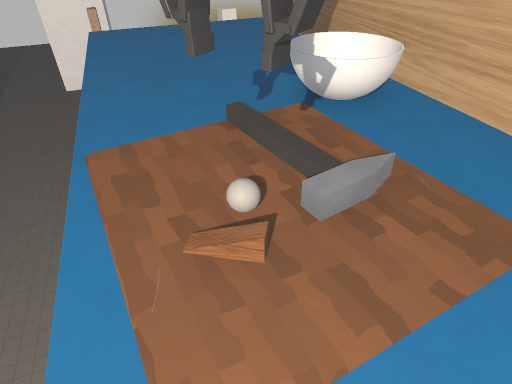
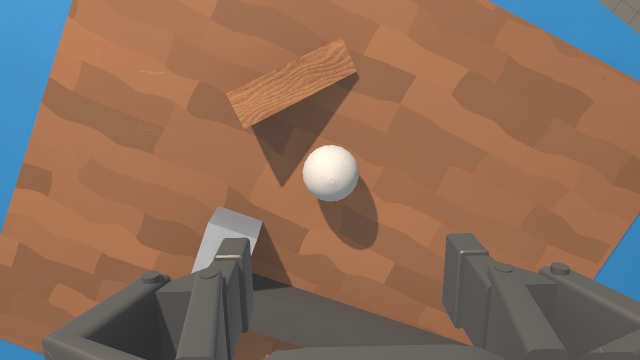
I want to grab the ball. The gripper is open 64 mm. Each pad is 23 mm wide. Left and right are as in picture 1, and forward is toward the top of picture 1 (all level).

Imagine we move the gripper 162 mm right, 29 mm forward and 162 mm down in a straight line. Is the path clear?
No
